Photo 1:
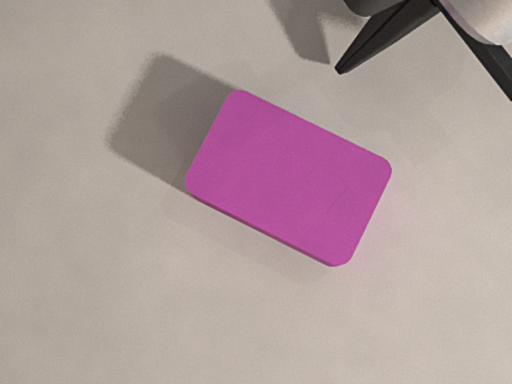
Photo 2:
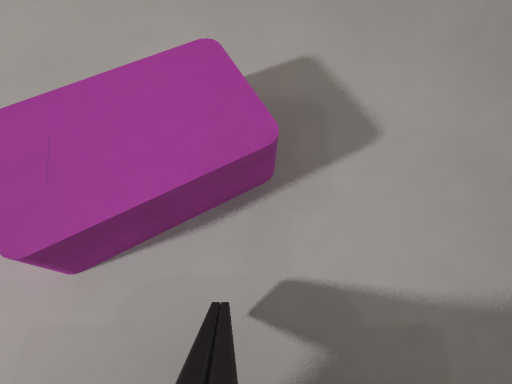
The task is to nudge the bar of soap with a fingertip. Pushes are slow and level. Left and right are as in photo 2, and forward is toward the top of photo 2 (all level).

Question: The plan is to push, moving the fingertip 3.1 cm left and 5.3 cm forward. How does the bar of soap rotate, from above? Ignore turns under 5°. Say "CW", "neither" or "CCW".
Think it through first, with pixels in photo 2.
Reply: The push goes from (221, 312) to (144, 155).
In photo 2, it goes mostly up.
The center of mass is at (142, 148). Projected to the push's height, it's at (146, 155).
The push's line passes through the center of mass.
Pushing up, through the center of mass, slides it with almost no turn.
Answer: neither
